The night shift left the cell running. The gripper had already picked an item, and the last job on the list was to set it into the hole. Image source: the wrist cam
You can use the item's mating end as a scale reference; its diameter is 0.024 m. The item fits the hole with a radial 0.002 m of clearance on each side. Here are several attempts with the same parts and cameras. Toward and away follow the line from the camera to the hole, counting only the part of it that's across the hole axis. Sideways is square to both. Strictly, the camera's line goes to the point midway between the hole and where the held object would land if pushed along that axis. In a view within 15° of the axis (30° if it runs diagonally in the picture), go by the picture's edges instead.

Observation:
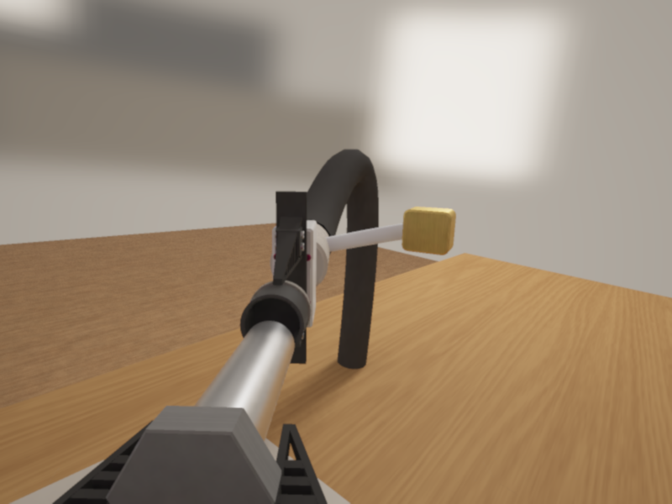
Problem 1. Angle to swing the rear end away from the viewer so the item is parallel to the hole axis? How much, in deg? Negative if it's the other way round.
1
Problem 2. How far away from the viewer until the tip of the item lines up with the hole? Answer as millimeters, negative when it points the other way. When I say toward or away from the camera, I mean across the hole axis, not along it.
-5.7
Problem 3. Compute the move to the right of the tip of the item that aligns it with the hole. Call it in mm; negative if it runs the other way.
-3.4

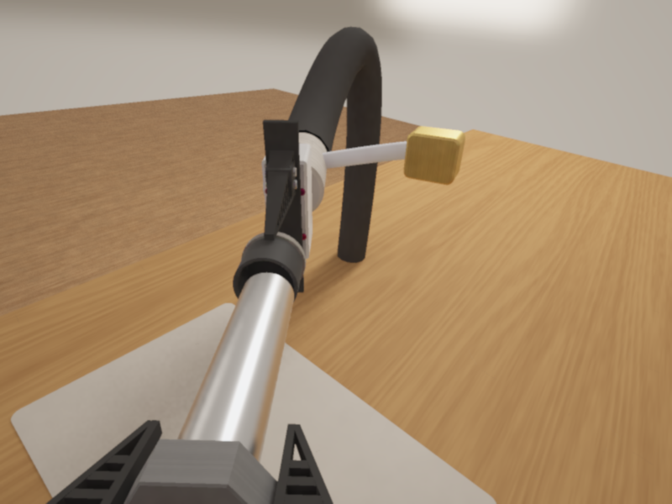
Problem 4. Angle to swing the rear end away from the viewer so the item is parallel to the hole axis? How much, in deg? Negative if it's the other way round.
0
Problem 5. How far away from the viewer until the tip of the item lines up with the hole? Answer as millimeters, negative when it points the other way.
3.6
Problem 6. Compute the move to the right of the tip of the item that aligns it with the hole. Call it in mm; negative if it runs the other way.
-2.6
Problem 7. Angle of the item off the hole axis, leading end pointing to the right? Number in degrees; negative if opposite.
0

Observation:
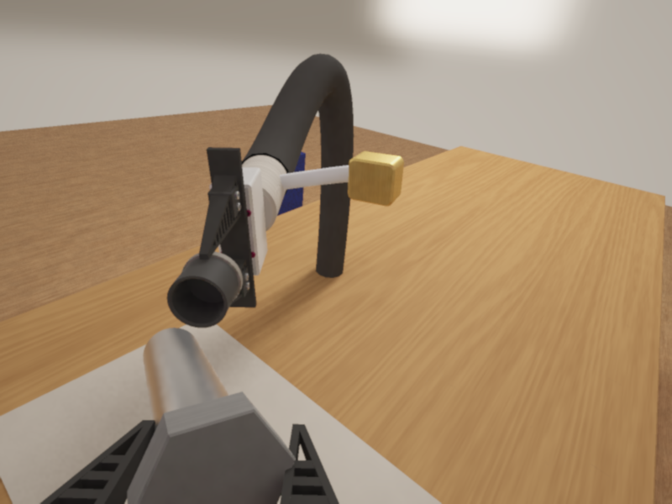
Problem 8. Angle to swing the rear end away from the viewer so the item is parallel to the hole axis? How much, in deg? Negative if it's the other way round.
31
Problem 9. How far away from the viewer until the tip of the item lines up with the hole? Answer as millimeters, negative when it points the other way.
-5.3
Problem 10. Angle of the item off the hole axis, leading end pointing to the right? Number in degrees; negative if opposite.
-14

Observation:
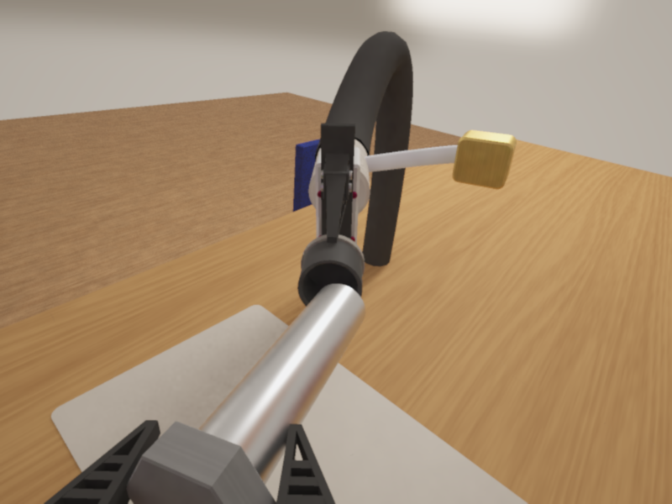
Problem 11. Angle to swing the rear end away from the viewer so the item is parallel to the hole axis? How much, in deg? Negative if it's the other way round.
0
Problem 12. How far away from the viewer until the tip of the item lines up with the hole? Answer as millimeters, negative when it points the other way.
1.3
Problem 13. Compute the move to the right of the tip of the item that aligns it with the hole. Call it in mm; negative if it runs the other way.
-5.8
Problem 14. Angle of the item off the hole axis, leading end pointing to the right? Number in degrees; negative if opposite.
19

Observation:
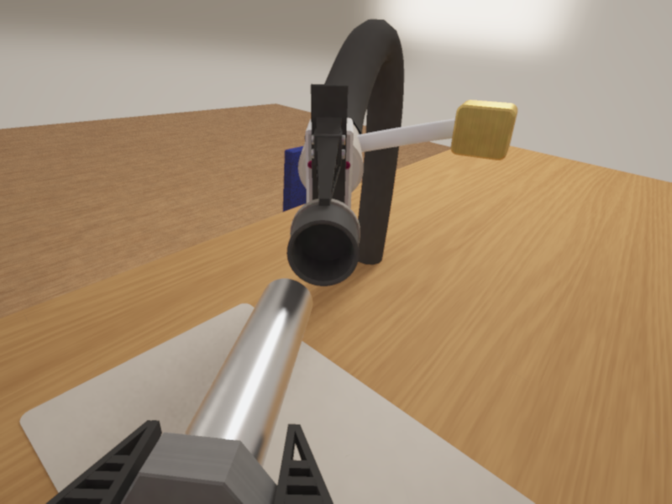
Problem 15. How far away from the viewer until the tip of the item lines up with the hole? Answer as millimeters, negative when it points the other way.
-26.4
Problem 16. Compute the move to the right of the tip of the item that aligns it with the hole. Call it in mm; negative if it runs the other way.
11.9
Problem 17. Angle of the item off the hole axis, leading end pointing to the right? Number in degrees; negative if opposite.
5

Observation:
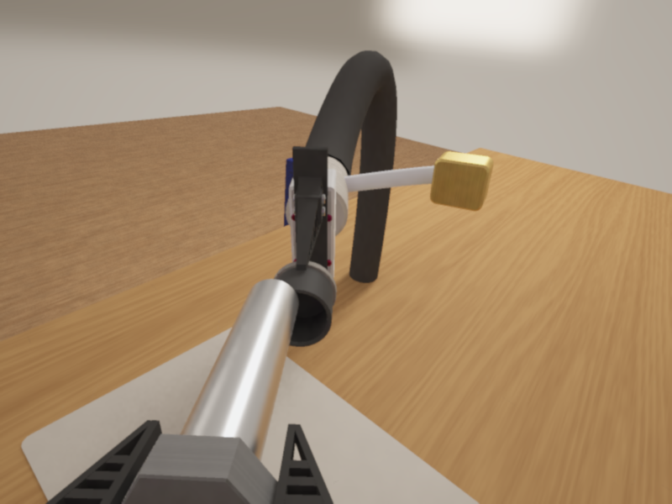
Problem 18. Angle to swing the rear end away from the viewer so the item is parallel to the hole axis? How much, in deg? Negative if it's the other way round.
0
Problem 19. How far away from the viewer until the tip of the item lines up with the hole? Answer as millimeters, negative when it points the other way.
6.3
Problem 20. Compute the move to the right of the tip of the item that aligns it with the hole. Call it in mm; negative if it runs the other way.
13.5
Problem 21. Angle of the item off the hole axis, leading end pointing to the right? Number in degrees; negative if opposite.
1

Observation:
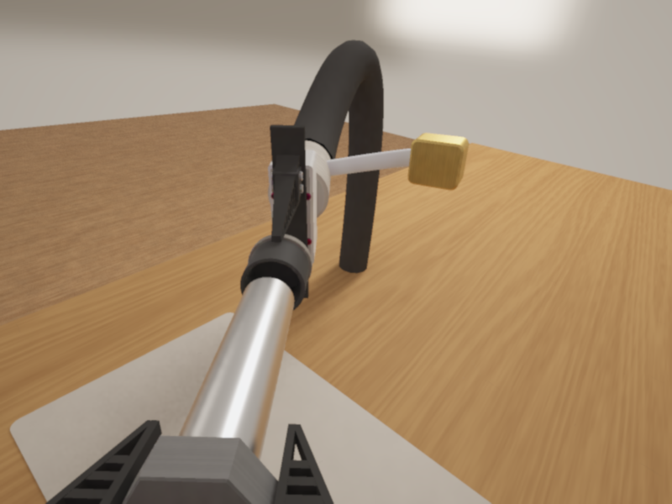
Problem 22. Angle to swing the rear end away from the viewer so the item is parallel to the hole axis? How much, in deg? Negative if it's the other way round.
0
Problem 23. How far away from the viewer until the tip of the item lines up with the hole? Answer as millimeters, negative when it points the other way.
0.0
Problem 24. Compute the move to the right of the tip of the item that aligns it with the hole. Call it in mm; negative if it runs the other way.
0.0
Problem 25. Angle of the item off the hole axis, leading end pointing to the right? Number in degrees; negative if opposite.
0
